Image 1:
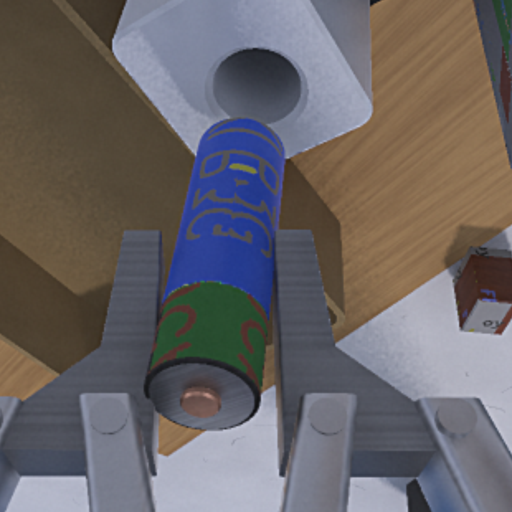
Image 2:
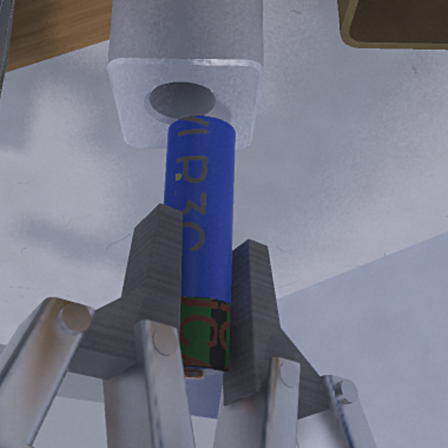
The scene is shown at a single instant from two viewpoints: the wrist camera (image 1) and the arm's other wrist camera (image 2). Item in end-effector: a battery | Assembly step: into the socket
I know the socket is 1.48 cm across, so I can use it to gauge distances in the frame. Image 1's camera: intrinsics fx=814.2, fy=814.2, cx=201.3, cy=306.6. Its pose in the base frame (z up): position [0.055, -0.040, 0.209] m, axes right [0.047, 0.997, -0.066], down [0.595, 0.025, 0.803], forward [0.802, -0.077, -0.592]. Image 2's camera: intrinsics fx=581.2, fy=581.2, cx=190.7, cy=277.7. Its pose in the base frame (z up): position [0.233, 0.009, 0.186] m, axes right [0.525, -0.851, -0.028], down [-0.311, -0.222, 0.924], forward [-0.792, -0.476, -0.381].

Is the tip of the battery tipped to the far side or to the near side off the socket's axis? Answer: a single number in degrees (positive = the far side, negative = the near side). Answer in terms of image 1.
3
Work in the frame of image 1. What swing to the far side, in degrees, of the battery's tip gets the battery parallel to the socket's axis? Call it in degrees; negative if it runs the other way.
-3
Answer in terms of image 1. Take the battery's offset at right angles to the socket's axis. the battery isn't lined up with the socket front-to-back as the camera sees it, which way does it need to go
forward, toward the camera
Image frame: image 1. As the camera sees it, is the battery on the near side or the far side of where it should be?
the far side
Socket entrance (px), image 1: x=256, y=92
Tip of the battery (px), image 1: x=241, y=154
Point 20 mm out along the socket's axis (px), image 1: x=245, y=170
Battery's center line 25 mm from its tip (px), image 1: x=224, y=257
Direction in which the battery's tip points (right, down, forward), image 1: [0.13, -0.72, 0.68]
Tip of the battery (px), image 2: x=201, y=131
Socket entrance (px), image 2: x=182, y=105
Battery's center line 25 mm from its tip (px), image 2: x=196, y=245
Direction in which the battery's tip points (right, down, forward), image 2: [0.05, -0.97, 0.25]
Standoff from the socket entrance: 8.9 mm
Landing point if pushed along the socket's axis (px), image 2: x=202, y=95
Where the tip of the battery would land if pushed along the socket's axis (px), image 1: x=246, y=121
